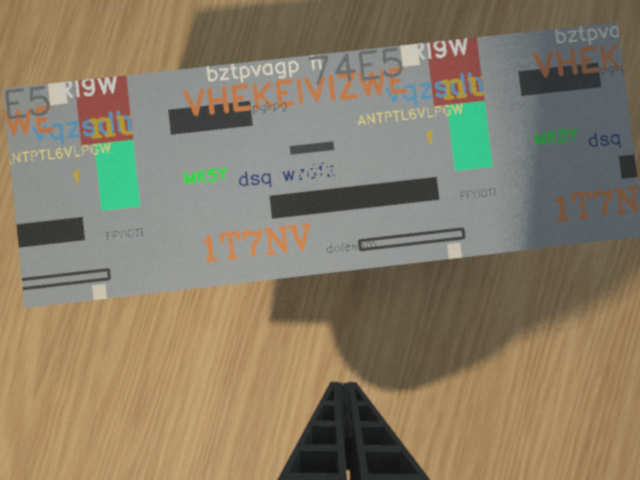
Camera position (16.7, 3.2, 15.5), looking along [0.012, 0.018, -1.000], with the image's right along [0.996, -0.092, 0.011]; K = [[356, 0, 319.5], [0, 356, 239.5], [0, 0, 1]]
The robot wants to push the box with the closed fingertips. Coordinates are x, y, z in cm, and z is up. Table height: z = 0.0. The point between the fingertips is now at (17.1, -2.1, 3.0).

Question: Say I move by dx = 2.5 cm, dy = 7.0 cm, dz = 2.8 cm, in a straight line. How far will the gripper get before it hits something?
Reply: About 4.6 cm
